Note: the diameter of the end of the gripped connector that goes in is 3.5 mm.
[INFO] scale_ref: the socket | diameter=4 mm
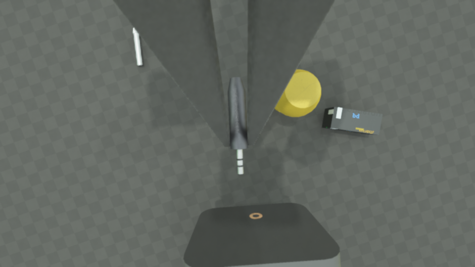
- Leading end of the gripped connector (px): [240, 174]
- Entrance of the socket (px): [255, 215]
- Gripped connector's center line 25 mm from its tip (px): [238, 127]
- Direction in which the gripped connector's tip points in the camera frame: [0.05, 1.00, 0.05]
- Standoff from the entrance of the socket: 27 mm
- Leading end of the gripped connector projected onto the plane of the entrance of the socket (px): [244, 223]
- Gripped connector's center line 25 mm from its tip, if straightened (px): [237, 127]
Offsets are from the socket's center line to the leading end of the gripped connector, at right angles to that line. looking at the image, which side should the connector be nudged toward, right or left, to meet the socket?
right
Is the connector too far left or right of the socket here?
left
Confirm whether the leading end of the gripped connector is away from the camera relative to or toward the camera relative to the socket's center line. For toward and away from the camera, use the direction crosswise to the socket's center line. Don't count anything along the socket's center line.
Toward
